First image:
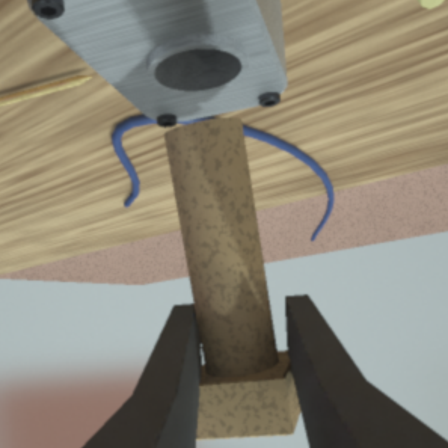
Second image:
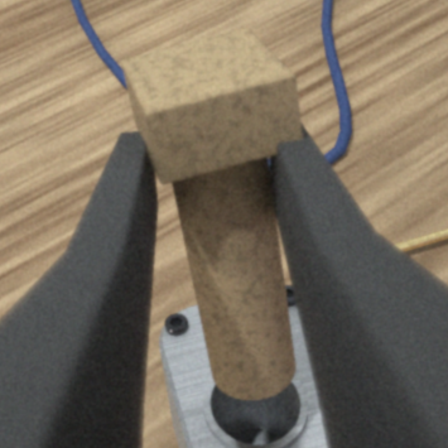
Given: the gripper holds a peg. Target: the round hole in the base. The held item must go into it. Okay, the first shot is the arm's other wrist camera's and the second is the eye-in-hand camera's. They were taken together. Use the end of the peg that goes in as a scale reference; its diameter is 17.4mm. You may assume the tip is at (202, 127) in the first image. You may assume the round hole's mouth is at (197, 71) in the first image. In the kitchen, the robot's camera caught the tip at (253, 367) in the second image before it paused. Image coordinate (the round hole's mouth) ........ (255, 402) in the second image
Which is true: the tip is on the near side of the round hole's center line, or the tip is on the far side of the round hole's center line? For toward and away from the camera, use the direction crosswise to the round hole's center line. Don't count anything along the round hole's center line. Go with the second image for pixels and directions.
far side

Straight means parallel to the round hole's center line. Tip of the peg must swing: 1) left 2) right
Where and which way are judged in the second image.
1

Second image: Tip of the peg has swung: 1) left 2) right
2

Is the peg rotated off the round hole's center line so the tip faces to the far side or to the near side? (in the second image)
near side
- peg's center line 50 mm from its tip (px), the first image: (238, 346)
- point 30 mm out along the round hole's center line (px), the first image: (208, 206)
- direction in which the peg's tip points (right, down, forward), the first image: [-0.17, -0.97, -0.16]
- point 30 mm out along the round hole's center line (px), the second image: (252, 318)
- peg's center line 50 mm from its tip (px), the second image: (217, 160)
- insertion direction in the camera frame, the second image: [0.12, 0.74, 0.66]
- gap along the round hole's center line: 1.23 cm
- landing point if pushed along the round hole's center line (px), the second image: (254, 399)
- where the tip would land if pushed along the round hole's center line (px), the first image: (198, 73)
